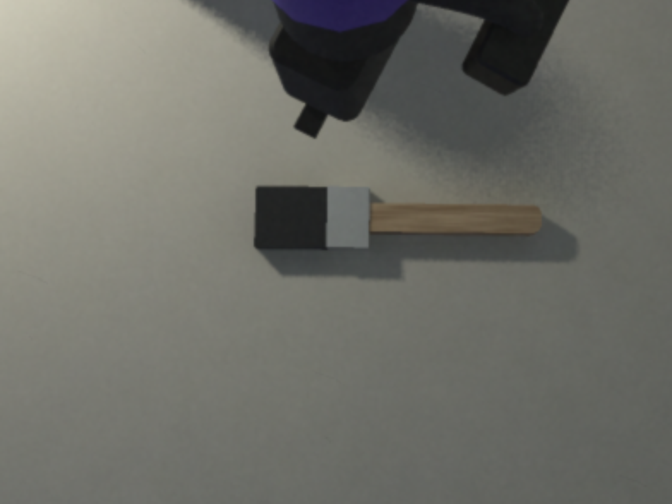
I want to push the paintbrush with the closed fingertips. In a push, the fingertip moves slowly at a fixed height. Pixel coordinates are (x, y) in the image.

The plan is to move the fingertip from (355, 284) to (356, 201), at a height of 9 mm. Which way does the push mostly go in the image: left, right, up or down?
up

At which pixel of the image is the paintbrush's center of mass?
(374, 218)

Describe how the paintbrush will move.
It slides, and turns clockwise by about 25° (seen from above).
